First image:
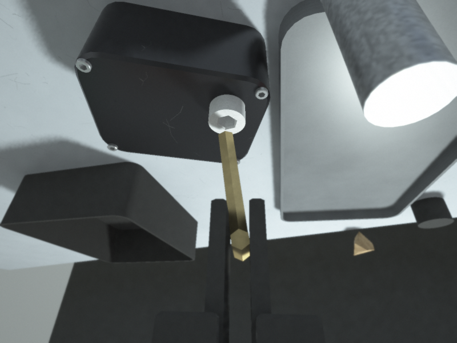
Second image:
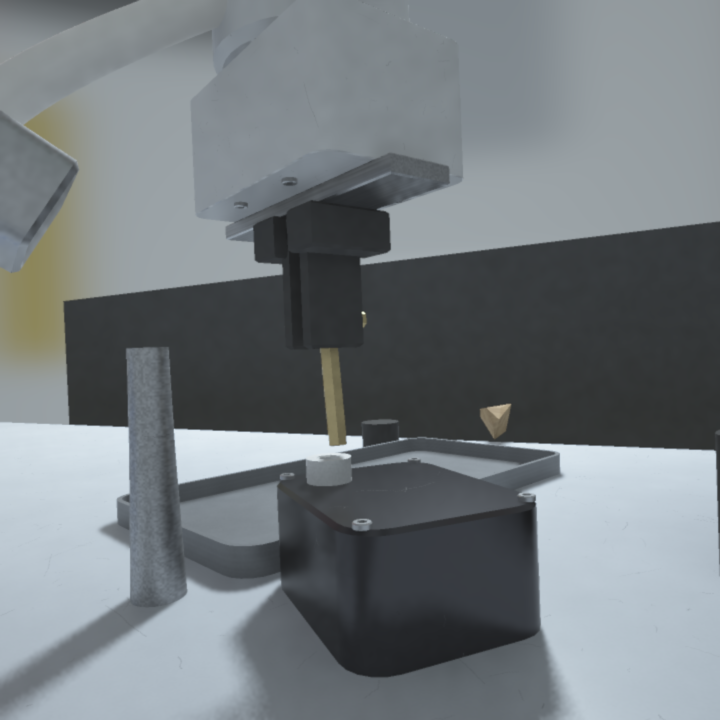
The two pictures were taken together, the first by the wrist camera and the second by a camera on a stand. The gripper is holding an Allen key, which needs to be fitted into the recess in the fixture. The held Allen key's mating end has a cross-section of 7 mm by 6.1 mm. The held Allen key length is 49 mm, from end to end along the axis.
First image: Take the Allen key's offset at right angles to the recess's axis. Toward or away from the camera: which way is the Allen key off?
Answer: Away from the camera

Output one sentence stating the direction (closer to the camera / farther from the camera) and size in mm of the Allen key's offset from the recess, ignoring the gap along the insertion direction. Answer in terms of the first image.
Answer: The Allen key is 3.9 mm farther from the camera.

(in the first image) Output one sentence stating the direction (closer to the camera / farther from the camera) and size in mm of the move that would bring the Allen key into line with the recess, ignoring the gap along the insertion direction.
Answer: Move it 3.9 mm closer to the camera.

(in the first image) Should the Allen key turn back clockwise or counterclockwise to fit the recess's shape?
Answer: clockwise

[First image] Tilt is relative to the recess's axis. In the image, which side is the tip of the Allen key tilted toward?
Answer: Left
